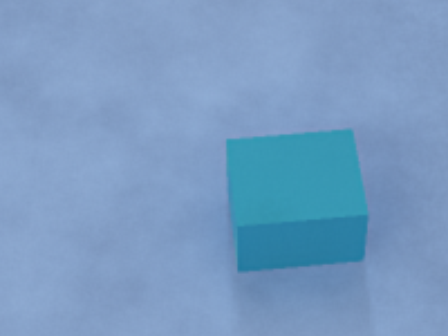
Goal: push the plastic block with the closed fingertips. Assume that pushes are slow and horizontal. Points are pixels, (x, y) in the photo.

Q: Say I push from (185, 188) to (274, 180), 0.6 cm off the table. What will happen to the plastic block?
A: It slides, and turns clockwise by about 30° (seen from above).
